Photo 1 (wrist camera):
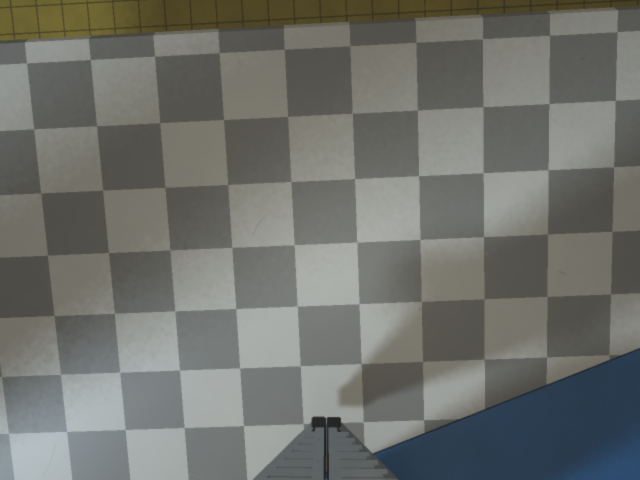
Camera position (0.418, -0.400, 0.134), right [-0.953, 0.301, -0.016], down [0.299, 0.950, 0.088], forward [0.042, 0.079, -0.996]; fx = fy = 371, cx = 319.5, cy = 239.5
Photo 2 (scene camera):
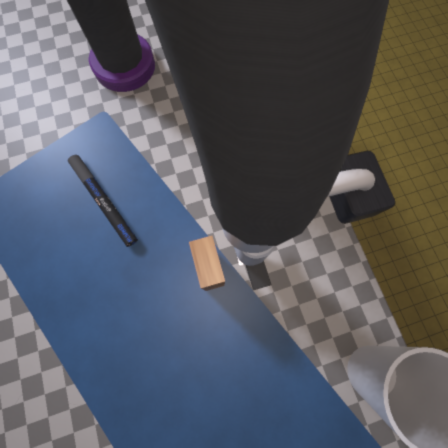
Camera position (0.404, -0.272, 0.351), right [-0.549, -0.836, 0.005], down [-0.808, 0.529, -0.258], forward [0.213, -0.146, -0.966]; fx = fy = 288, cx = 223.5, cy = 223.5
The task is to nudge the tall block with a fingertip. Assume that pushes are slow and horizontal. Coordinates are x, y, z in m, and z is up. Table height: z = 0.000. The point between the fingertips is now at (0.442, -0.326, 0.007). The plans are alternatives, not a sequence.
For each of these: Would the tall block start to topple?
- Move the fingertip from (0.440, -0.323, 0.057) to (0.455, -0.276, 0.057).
Yes.
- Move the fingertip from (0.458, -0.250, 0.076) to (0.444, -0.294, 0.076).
Yes.
